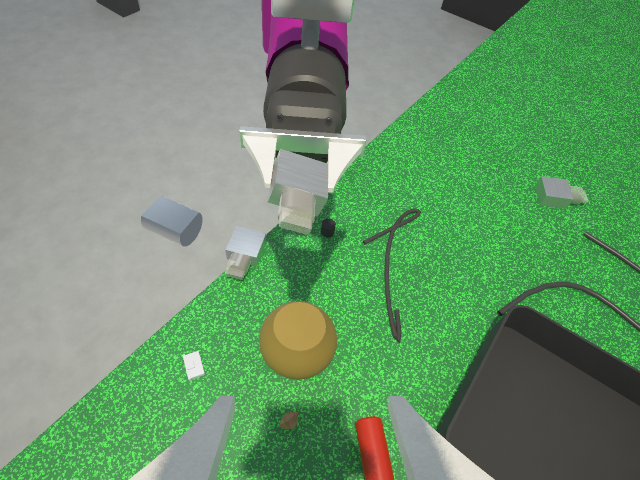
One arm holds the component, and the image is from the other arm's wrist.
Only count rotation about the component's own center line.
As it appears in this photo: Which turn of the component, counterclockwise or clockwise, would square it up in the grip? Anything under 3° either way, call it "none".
counterclockwise
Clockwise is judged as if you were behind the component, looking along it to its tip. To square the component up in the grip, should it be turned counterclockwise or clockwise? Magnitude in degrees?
17° clockwise
